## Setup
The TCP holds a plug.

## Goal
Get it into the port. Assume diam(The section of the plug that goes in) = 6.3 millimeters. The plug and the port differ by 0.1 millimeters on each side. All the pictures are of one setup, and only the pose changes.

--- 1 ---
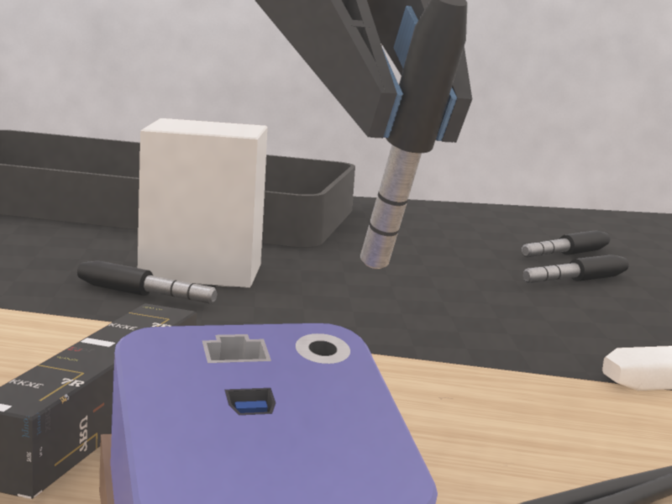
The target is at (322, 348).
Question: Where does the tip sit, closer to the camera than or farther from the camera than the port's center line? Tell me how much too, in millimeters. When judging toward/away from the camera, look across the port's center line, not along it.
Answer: closer, 0.2 mm
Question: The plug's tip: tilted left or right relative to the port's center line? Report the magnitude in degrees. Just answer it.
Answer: left, 6.1°

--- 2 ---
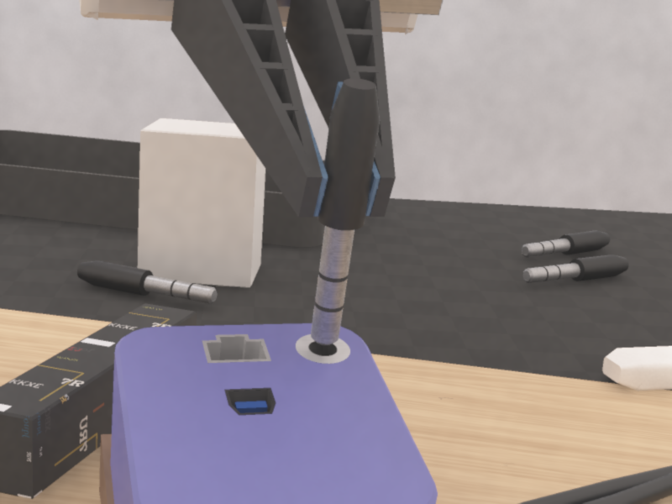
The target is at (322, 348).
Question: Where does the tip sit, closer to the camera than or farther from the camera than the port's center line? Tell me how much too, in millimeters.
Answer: 0.0 mm
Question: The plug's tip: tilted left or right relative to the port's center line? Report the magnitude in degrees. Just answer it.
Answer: 0.0°

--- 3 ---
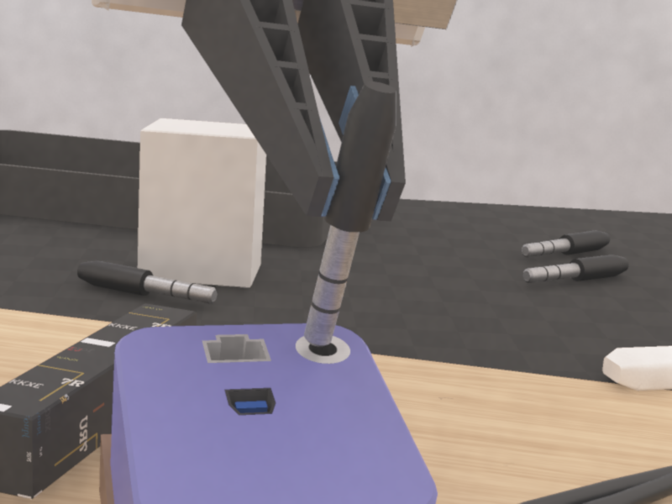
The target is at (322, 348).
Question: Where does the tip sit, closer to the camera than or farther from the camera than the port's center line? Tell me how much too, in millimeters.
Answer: closer, 0.6 mm
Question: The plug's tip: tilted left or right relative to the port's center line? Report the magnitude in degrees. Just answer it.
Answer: left, 5.5°

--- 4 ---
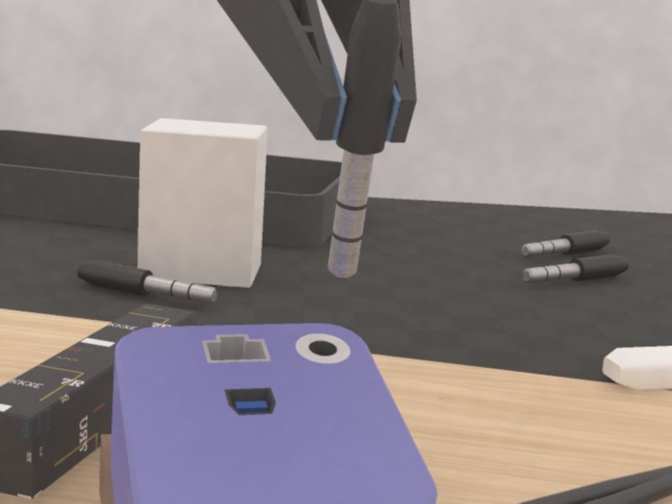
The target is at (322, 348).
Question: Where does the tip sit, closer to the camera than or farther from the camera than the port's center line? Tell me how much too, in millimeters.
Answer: farther, 0.6 mm
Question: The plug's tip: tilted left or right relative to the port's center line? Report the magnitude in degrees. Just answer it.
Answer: 0.0°

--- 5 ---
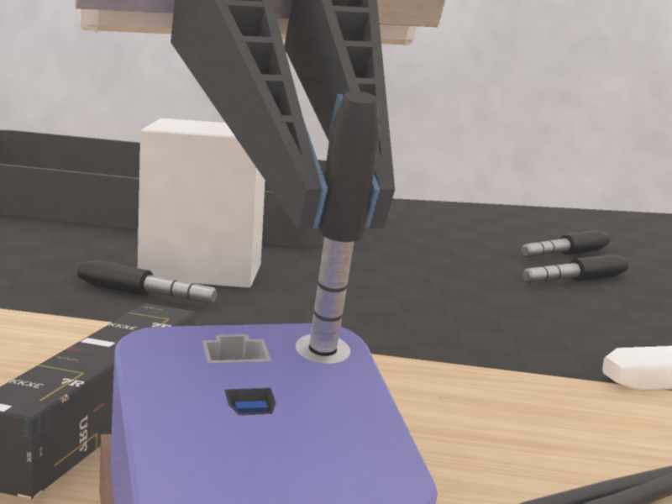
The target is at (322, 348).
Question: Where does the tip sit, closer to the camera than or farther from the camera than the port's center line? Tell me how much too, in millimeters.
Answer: 0.0 mm
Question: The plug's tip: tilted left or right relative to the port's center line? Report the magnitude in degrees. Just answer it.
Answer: left, 0.5°

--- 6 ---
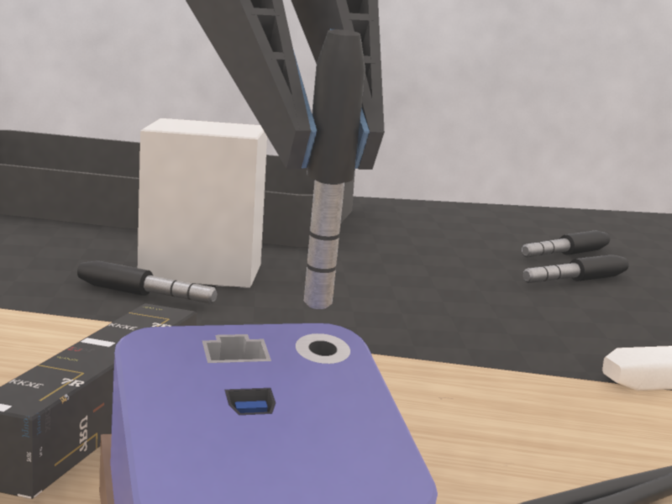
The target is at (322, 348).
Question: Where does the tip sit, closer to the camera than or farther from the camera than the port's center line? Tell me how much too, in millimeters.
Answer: farther, 0.4 mm
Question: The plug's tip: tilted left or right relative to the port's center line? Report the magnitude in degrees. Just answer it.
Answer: right, 2.0°

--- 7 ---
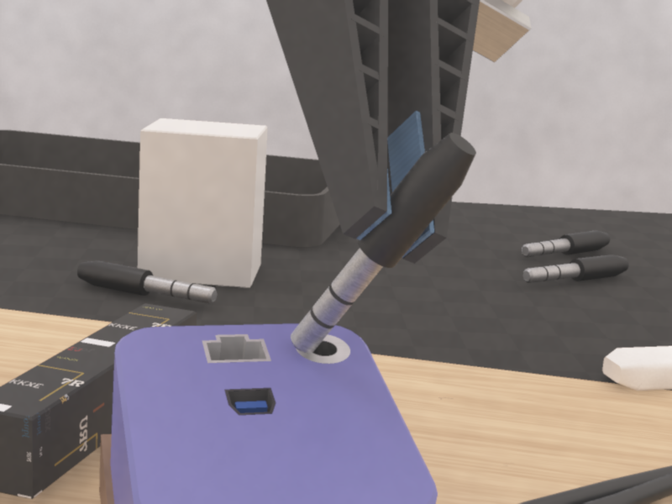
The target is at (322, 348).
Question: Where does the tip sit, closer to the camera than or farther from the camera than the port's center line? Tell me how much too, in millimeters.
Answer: closer, 1.7 mm
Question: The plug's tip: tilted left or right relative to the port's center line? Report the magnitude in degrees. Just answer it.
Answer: left, 26.6°

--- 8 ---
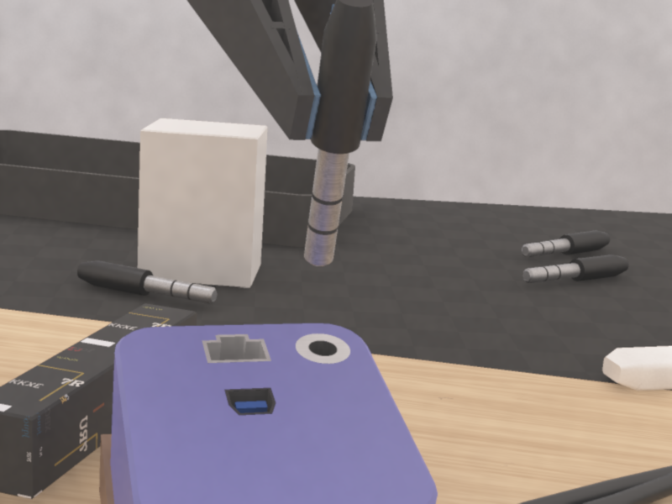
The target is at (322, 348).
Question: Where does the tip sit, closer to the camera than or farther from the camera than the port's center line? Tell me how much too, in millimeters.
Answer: farther, 0.4 mm
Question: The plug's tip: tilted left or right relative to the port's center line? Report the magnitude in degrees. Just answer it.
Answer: left, 0.6°
